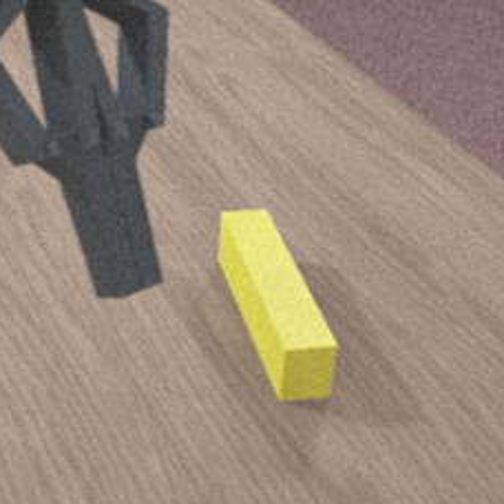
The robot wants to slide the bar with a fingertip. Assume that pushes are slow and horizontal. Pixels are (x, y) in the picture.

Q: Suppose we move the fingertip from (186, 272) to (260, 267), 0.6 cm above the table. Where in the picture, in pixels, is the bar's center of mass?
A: (272, 298)

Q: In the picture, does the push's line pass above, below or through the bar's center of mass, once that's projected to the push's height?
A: Above it

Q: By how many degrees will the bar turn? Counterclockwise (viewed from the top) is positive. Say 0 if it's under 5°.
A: -21
